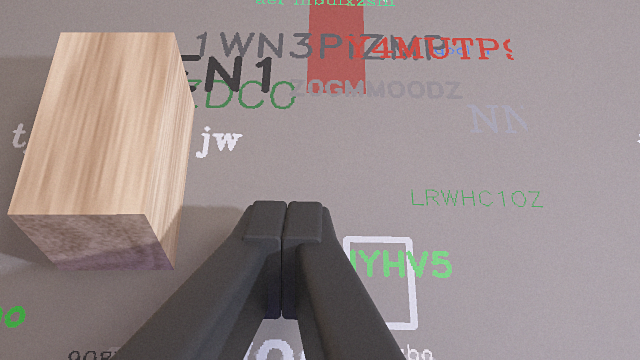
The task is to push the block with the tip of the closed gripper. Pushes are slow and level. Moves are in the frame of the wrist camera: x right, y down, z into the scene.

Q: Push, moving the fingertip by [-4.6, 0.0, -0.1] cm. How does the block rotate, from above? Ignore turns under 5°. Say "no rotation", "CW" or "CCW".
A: CW
